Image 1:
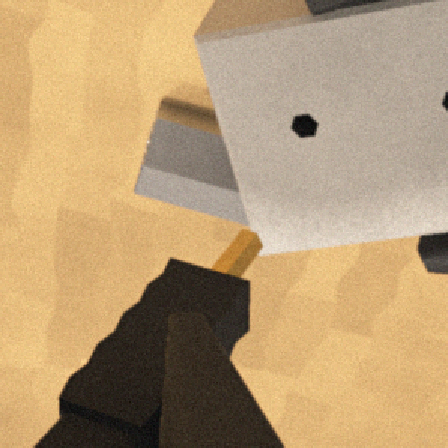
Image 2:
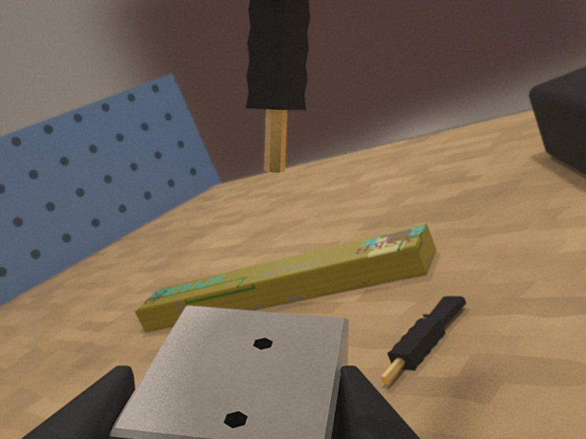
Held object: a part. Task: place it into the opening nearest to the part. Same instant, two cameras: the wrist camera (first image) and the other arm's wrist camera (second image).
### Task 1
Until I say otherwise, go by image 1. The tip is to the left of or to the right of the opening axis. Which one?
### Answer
Left
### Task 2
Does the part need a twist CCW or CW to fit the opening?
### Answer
It needs a 17° twist CCW.
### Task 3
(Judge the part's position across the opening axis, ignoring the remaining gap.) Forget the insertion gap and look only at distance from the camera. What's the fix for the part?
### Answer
Move it away from the camera.
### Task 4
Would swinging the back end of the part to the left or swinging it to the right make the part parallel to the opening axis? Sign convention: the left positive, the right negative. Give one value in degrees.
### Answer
-12
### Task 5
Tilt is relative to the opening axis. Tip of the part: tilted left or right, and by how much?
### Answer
Right by 12°
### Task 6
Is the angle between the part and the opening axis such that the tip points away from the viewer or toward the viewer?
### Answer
Toward
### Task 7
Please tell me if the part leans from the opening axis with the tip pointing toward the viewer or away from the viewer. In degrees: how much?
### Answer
Toward, 6°
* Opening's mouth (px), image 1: (304, 126)
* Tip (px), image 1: (249, 241)
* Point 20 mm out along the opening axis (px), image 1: (280, 196)
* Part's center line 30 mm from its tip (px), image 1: (121, 409)
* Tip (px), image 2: (274, 171)
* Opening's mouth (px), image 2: (262, 343)
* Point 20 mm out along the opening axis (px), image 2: (259, 252)
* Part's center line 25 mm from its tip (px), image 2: (279, 21)
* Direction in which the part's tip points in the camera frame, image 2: [-0.04, 0.98, 0.19]
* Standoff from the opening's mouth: 35.9 mm
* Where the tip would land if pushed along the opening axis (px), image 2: (279, 344)
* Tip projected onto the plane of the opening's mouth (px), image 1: (298, 105)
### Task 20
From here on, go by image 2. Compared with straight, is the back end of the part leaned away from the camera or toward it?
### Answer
Away from the camera
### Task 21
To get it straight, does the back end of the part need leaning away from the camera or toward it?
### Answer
Toward the camera
